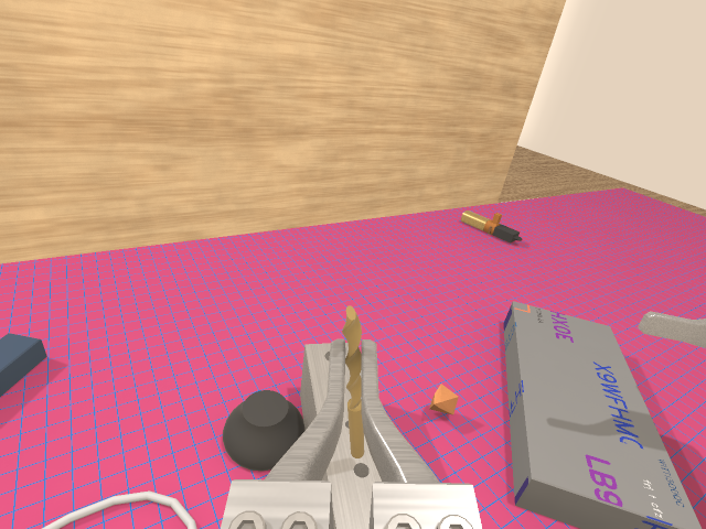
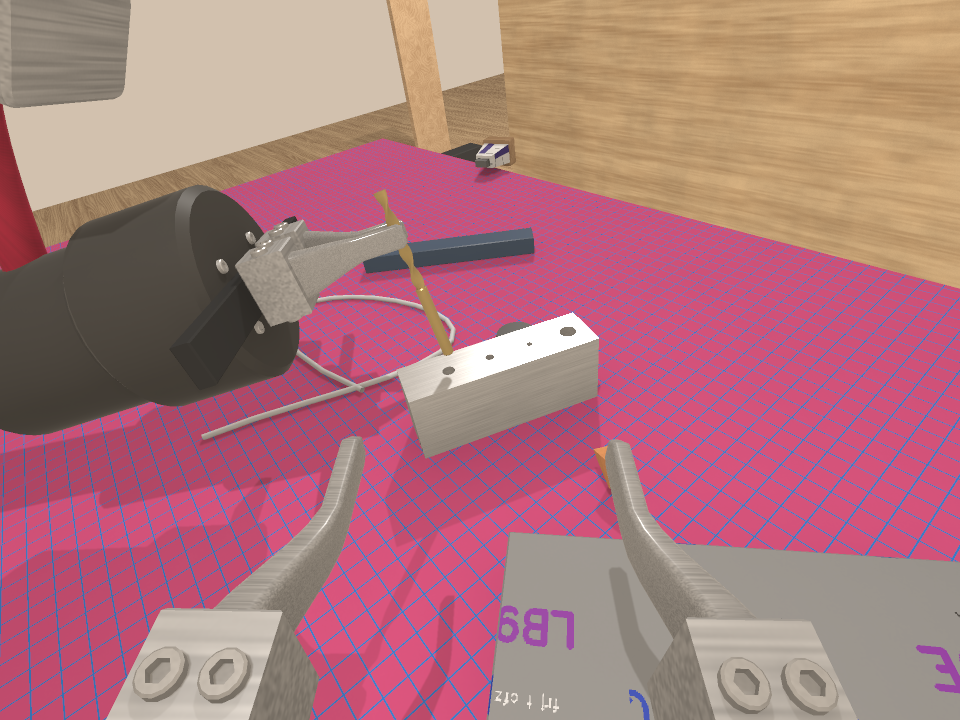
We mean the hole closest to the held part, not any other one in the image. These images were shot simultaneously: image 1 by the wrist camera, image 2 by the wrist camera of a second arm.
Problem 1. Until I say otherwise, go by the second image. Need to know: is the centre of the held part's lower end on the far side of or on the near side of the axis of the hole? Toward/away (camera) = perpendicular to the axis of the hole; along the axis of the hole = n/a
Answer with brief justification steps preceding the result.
The second image: leading end at (448, 353), hole at (448, 370)
The first image: leading end at (357, 452), hole at (361, 470)
Let g be the gap along the axis, d the offset away from the second image's camera, and s the offset to the right in the second image
s ≈ 1.8 mm
In the second image it looks 7.5 mm out along the axis: 0.78 g + 0.63 d = 7.5
In the first image it looks -2.8 mm across the axis (right is positive): -0.96 d - 0.28 s = -2.8
Solving: g = 7.7 mm, d = 2.4 mm
So: far side
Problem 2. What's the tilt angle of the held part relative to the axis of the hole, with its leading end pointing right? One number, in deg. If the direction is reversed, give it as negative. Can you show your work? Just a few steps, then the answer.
Leading end at (448, 353)
50 mm back along its center line: (403, 248)
If it were straight, that would be at (426, 249)
The difference has a component of 22.7 px left
At about 2.61 px/mm, that's 22.7 / 2.61 = 8.7 mm
Its rear end leans asin(8.7 / 50) = 10° that way, so its leading end points right
So: 10
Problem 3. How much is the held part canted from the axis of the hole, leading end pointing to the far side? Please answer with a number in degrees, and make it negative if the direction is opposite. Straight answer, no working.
-10
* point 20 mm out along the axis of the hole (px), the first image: (370, 434)
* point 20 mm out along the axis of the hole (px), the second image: (440, 334)
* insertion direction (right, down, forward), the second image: [0.13, 0.77, 0.62]
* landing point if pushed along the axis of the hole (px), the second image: (451, 366)
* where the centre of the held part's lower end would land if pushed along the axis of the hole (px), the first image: (354, 465)
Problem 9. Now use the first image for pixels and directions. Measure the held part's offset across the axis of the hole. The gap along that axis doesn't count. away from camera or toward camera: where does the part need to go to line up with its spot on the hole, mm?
toward camera, 1.1 mm
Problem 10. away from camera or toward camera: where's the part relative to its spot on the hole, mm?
away from camera, 1.1 mm
